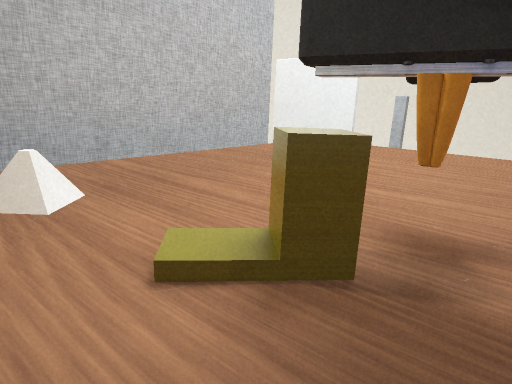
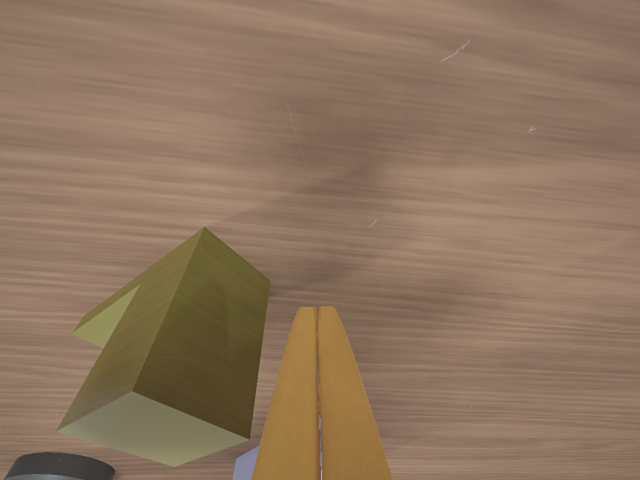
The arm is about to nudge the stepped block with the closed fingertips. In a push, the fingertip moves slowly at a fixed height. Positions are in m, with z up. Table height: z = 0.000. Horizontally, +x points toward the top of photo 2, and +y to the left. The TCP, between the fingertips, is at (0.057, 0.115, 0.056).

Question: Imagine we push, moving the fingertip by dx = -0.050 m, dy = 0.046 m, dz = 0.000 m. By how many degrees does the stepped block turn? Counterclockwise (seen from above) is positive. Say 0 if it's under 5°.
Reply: -26

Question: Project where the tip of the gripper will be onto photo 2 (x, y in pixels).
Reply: (198, 399)

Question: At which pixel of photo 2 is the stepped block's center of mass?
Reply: (180, 333)
